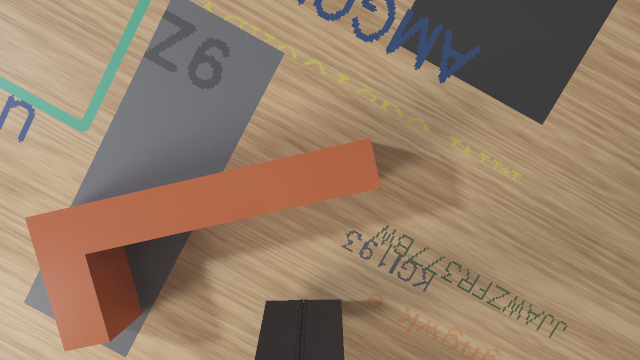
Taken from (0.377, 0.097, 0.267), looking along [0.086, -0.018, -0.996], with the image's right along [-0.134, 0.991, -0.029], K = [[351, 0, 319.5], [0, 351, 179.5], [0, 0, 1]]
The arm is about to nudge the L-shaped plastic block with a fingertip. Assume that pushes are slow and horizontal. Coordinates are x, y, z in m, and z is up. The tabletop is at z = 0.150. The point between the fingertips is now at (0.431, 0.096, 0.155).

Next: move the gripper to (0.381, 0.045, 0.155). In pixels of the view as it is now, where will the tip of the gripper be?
(167, 142)

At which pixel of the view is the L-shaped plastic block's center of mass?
(185, 218)

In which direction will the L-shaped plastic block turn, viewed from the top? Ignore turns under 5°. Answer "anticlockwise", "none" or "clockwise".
anticlockwise
